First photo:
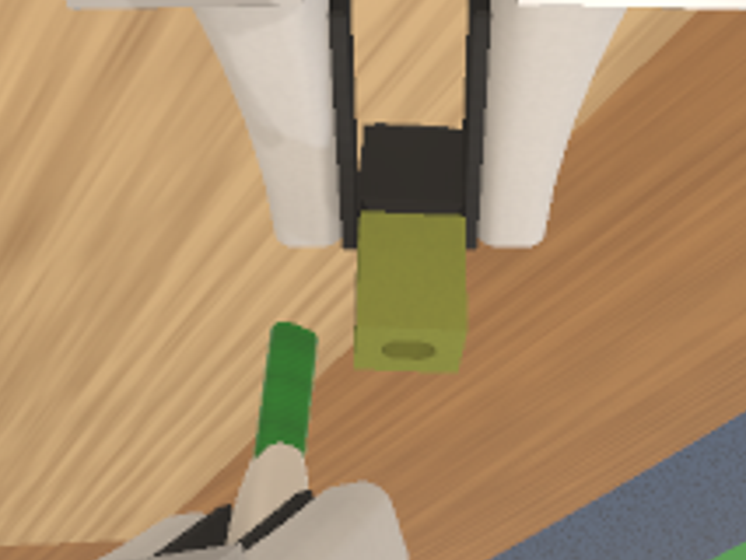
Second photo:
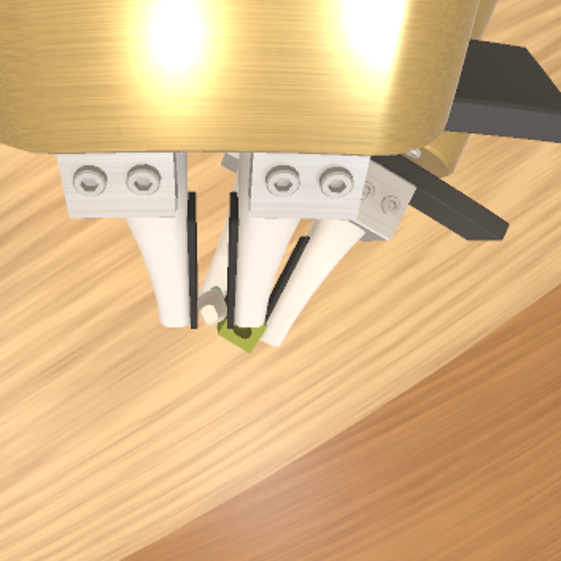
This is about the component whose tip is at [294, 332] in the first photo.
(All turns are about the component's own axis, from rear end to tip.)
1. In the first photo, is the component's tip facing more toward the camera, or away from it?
away
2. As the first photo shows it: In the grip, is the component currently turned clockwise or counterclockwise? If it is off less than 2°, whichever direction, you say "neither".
counterclockwise
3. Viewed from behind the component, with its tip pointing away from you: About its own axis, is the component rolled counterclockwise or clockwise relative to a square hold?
counterclockwise
